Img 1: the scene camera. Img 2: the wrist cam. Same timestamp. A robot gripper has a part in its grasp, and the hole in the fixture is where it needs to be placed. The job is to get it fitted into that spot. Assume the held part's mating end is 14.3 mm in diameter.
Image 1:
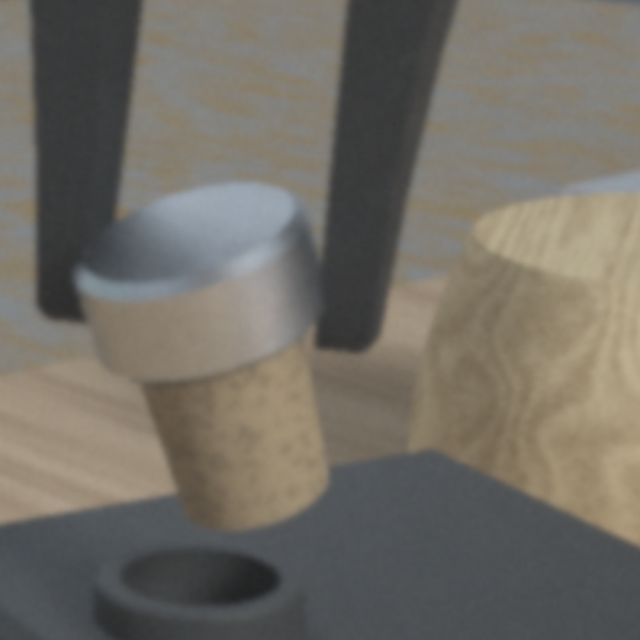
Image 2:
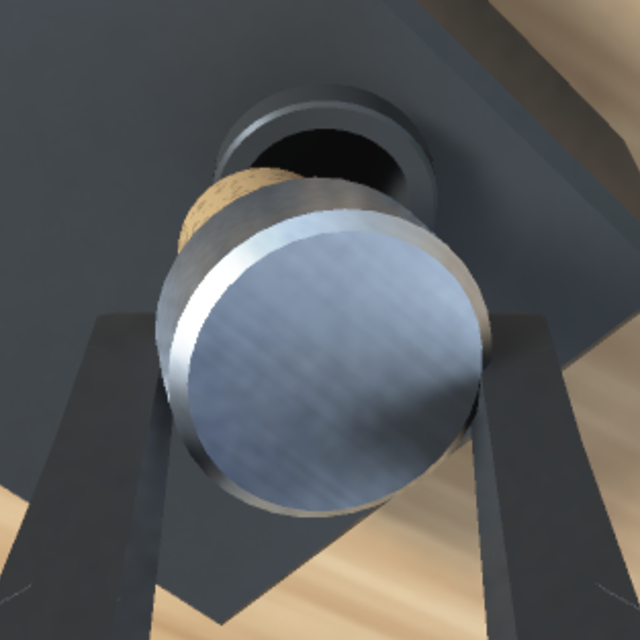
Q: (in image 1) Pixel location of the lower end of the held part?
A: [255, 490]
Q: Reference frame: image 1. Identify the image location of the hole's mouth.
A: [200, 576]
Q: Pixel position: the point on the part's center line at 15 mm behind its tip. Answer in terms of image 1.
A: [215, 339]
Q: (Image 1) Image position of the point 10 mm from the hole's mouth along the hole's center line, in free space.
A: [204, 472]
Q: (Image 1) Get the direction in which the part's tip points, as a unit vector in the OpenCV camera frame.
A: [0.29, 0.79, 0.54]
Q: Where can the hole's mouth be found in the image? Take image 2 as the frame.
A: [324, 206]
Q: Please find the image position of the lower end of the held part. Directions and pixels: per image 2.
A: [261, 249]
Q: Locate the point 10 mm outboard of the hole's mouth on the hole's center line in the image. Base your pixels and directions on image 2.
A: [326, 269]
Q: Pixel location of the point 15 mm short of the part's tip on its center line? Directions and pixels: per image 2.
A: [303, 316]
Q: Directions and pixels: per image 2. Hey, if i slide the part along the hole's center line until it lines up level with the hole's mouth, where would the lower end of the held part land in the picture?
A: [265, 192]
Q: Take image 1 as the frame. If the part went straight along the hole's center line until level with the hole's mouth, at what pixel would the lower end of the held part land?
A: [250, 588]
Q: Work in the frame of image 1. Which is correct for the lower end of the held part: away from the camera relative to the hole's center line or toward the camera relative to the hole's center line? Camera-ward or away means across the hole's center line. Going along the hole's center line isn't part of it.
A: toward
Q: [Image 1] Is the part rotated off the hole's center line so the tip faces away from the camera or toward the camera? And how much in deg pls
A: 10 degrees away
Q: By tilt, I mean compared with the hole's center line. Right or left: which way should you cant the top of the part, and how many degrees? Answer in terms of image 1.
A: Right, 15 degrees
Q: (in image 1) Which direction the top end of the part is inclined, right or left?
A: It is inclined to the left.
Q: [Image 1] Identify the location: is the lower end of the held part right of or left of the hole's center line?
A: right
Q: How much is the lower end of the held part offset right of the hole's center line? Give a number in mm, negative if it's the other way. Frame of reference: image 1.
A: 5
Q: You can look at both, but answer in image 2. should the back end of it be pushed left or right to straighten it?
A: left
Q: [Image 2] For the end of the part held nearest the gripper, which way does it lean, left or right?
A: right
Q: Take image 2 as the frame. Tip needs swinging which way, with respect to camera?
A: Toward the camera.
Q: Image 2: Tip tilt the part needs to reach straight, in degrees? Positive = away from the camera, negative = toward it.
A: -14°
